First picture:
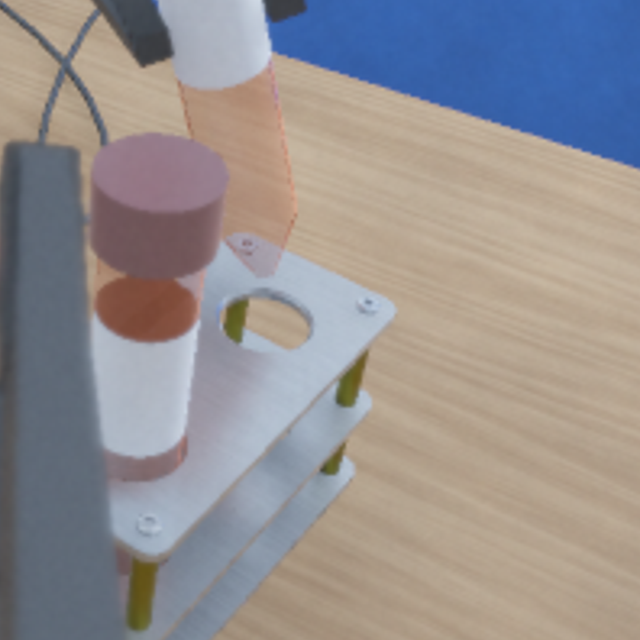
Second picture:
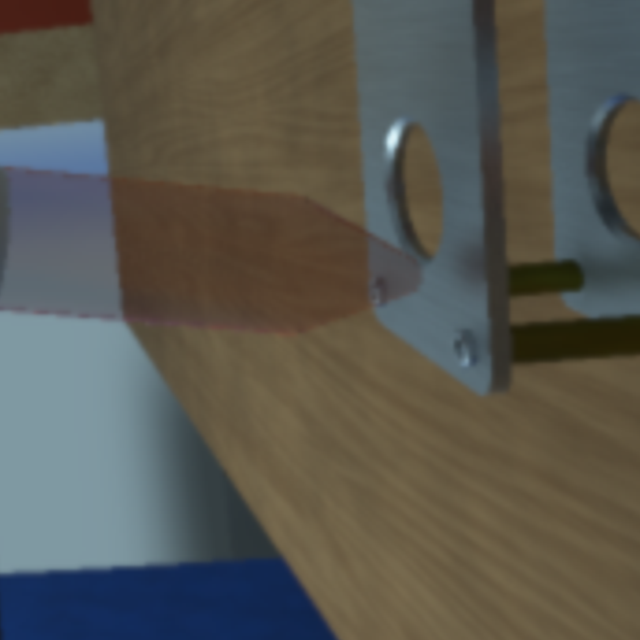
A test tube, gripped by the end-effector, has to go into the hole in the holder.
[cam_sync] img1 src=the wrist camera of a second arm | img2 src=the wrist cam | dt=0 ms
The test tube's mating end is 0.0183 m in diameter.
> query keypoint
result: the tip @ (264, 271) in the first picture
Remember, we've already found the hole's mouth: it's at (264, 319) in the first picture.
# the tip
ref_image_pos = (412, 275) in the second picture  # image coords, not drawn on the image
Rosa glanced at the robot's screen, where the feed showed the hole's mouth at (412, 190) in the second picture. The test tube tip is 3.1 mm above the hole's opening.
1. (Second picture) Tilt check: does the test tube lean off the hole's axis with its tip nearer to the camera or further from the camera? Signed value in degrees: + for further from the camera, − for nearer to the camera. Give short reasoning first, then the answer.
If it were straight, the test tube would be seen about 71° from end-on
It's seen about 58° from end-on
Its tail end leans 71 - 58 = 13° nearer to the camera, so its tip points further from the camera
Answer: 13

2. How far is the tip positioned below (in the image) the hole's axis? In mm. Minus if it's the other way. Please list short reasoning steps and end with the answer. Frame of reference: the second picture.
Tip at (412, 275), hole at (412, 190)
Gap along the axis ≈ 3.1 mm
Pushed straight in, it lands at (436, 273)
Its miss has a component of 84.4 px toward the bottom of the picture
Scale that way ≈ 7.43 px/mm
Offset = 84.4 / 7.43 = 11.4 mm
Answer: 11.4

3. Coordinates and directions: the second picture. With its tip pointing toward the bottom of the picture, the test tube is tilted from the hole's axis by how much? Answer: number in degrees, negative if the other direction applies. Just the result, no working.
10

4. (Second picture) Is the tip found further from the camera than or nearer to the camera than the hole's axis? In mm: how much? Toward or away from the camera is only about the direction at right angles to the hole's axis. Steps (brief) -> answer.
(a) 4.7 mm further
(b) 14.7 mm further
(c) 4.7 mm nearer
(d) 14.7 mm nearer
The second picture: tip at (412, 275), hole at (412, 190)
The first picture: tip at (264, 271), hole at (264, 319)
Let g be the gap along the axis, d the offset away from the second picture's camera, and s the offset downward in the second picture
s ≈ 11.4 mm
In the second picture it looks 1.2 mm out along the axis: 0.94 g + 0.33 d - 0.01 s = 1.2
In the first picture it looks -1.8 mm across the axis (right is positive): 0.97 d + 0.24 s = -1.8
Solving: g = 3.0 mm, d = -4.7 mm
Answer: c
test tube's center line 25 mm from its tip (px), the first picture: (247, 184)
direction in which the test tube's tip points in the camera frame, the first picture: [0.27, 0.72, 0.64]
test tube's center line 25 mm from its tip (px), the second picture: (230, 259)
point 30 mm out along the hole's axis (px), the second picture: (189, 211)
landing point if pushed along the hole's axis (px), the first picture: (262, 282)

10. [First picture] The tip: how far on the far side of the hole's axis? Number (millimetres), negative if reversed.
12.2

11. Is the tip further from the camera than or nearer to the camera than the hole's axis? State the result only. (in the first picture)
further

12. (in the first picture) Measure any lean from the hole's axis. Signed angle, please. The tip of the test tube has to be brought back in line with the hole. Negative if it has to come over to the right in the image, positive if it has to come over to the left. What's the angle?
15°

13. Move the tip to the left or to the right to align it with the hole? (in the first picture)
right

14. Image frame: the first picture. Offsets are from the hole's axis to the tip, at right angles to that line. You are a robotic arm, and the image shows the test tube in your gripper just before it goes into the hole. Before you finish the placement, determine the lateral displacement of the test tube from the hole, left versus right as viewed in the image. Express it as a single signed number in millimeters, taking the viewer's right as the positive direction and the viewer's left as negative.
-1.7 mm
